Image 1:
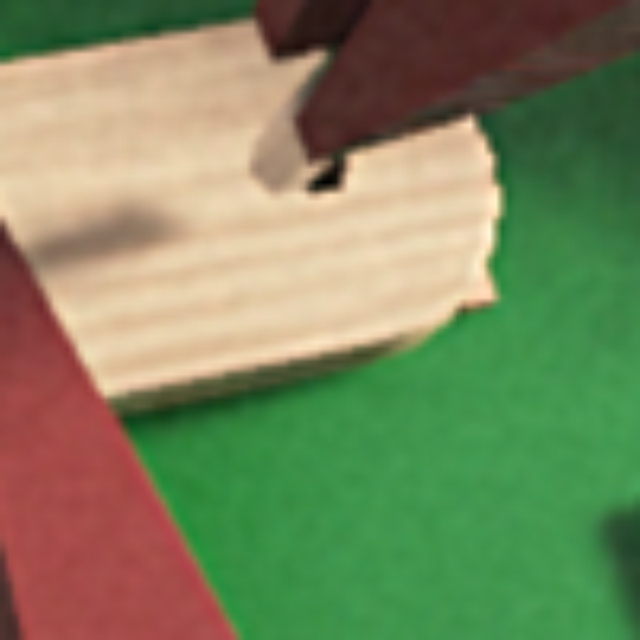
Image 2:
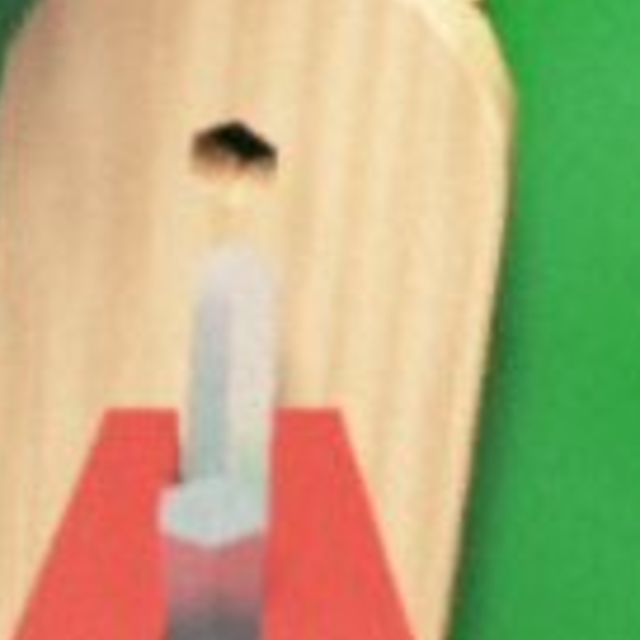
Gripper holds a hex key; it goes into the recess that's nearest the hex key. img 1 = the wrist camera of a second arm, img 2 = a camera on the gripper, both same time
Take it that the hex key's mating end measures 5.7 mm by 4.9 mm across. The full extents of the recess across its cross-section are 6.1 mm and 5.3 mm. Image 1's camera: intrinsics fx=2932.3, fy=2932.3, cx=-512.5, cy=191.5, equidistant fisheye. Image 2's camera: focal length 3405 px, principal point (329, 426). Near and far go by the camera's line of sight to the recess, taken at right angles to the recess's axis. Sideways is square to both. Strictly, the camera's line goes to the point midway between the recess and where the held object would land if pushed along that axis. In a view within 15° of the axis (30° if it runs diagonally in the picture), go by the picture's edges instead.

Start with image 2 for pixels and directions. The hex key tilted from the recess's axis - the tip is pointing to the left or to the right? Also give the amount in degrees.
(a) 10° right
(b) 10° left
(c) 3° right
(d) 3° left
b
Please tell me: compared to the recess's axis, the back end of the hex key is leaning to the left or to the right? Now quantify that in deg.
10° right
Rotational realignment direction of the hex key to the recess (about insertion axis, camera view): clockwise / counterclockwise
clockwise
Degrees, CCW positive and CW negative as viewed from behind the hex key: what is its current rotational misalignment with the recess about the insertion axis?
5°
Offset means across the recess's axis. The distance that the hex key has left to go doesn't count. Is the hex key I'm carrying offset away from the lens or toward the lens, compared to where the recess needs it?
It's offset away from the lens.
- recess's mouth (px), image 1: (317, 165)
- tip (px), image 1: (278, 166)
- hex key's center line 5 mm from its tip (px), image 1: (294, 147)
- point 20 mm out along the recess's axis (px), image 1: (374, 44)
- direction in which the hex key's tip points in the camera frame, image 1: [-0.02, 0.30, 0.95]
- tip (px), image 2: (236, 279)
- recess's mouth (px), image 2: (233, 162)
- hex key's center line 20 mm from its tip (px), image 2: (228, 483)
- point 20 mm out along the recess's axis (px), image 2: (159, 348)
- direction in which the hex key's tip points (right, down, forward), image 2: [0.00, -0.59, 0.81]
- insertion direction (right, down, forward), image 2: [0.18, -0.57, 0.80]
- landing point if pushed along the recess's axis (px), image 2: (251, 239)
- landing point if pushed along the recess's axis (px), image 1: (266, 191)
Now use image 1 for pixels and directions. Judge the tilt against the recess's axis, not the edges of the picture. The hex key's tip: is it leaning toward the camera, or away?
away
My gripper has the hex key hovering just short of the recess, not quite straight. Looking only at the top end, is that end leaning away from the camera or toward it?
Toward the camera.
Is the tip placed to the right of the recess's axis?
no
